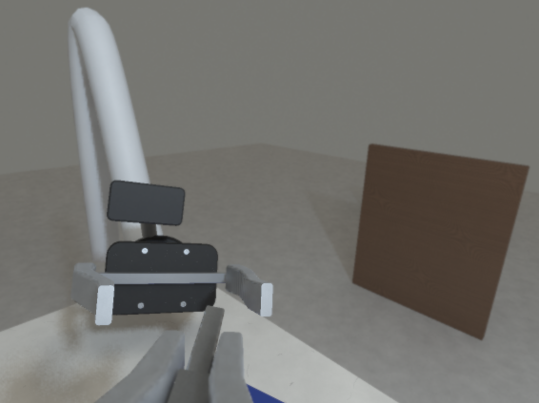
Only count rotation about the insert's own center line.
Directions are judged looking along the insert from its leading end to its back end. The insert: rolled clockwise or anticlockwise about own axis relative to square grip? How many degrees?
anticlockwise, 10°

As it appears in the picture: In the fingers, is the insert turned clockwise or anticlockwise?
clockwise

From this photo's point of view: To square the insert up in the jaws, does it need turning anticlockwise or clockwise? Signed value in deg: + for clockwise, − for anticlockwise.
-10
